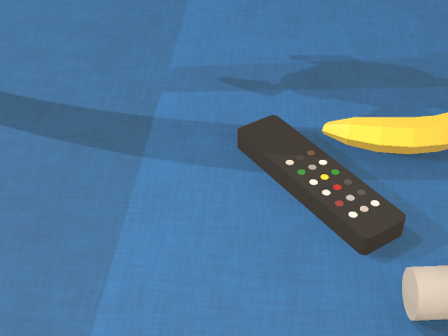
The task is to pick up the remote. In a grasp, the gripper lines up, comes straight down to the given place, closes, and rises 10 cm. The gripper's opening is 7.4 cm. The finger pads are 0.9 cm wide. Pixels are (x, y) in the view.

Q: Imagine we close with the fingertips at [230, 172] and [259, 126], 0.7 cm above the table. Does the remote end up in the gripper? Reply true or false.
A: false
